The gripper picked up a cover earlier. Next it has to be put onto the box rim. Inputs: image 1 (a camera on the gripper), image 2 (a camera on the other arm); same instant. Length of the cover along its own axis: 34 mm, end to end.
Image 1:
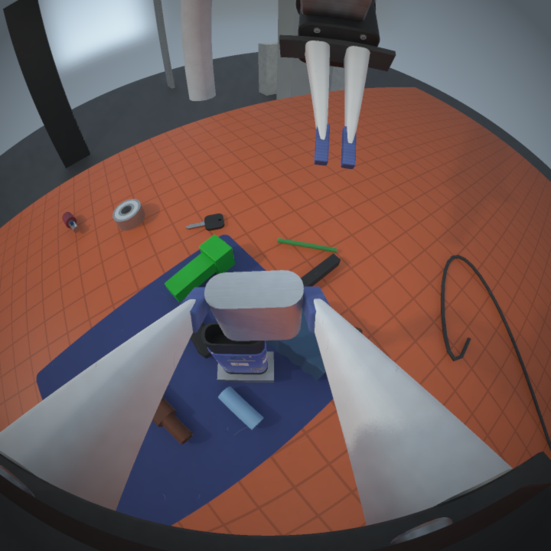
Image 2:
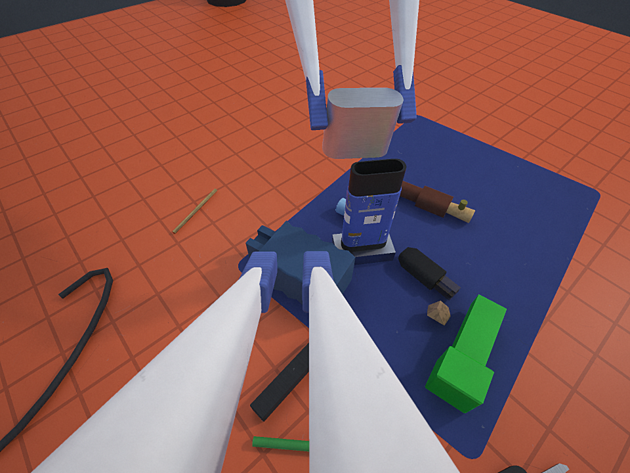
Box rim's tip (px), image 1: (231,334)
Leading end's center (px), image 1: (261,324)
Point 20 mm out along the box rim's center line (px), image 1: (226,320)
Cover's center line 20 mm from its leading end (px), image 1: (256,305)
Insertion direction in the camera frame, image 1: [-0.01, 0.53, 0.85]
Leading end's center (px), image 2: (354,148)
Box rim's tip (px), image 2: (378,166)
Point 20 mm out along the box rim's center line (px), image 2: (384,140)
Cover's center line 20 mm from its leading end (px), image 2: (361,120)
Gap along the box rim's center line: 0.0154 m
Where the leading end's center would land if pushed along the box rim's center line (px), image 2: (352,168)
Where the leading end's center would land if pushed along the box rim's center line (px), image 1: (262,335)

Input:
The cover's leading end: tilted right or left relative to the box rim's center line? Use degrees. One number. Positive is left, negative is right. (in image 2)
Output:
4

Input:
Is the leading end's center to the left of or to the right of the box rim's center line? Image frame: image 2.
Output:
Left

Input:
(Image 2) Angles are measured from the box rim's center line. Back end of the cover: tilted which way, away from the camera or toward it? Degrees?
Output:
Toward the camera, 2°

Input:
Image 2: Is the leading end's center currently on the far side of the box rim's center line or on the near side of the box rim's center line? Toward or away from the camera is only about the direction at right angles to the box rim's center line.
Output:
Near side

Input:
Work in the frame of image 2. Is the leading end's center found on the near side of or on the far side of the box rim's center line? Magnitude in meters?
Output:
0.0052 m to the near side

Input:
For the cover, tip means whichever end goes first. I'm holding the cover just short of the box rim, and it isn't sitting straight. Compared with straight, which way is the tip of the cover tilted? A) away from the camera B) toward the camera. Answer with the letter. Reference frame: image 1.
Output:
B

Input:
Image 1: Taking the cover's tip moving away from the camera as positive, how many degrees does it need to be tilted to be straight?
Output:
4°
